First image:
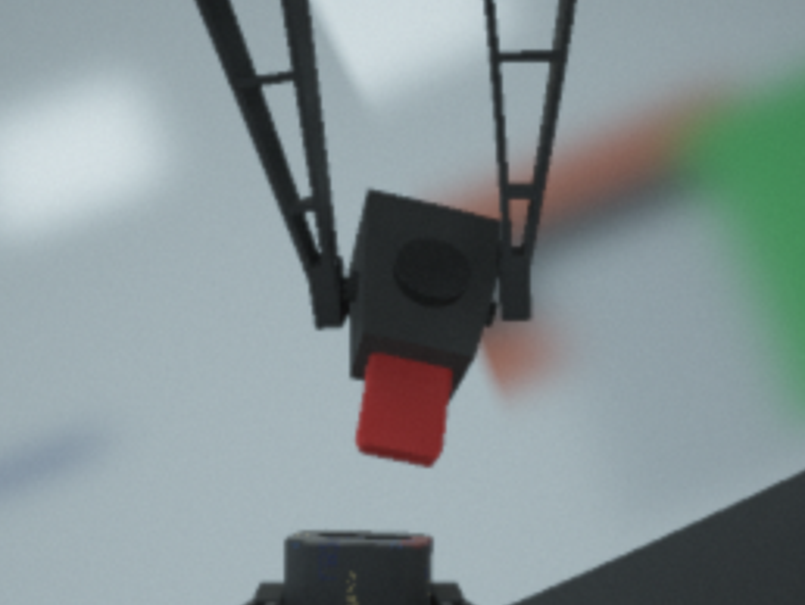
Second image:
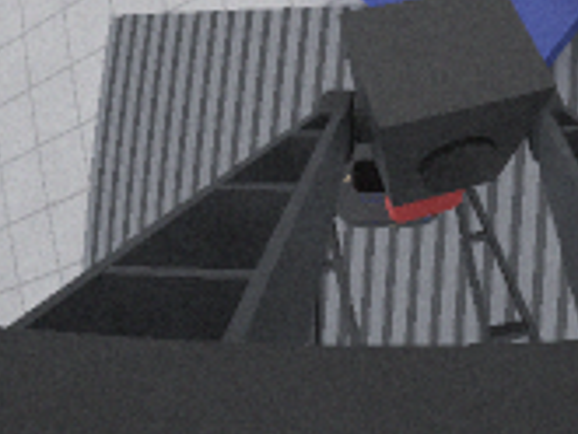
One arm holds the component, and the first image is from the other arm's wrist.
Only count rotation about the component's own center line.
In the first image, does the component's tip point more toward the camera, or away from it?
toward
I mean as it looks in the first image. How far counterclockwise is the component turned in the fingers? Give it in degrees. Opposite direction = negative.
-19
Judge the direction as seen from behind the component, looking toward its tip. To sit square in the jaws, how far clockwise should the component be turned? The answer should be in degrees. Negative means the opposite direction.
19
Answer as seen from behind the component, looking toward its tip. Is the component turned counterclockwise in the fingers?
yes
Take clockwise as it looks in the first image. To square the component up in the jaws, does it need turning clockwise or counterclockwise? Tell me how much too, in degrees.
19 degrees counterclockwise
